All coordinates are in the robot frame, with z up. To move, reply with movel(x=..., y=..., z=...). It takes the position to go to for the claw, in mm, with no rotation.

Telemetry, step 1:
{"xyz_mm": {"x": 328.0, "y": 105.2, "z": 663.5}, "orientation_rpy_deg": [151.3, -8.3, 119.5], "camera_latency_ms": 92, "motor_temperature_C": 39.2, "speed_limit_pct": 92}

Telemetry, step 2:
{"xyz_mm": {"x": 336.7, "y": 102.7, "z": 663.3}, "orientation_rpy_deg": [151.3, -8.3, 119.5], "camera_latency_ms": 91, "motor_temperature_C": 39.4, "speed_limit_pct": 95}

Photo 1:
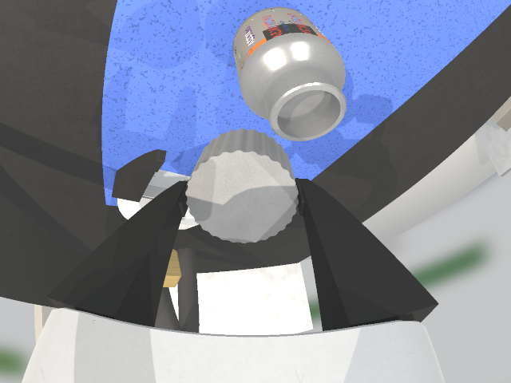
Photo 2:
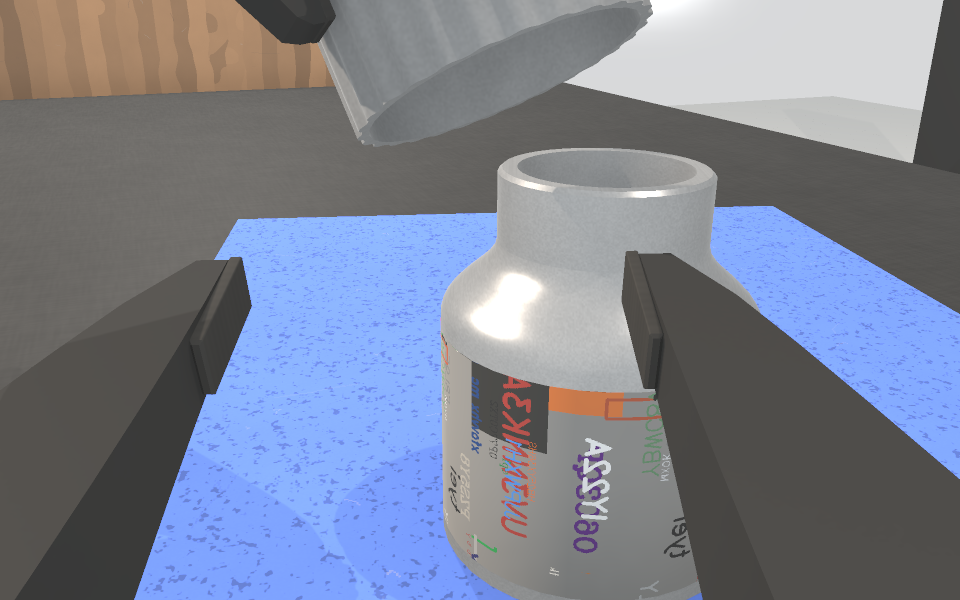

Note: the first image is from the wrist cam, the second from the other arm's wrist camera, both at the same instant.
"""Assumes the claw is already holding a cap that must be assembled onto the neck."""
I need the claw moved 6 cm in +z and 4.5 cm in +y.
movel(x=336.7, y=147.7, z=723.3)

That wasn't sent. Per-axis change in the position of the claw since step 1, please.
{"x": 8.7, "y": -2.5, "z": -0.2}

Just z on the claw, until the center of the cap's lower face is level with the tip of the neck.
movel(x=336.7, y=102.7, z=640.9)
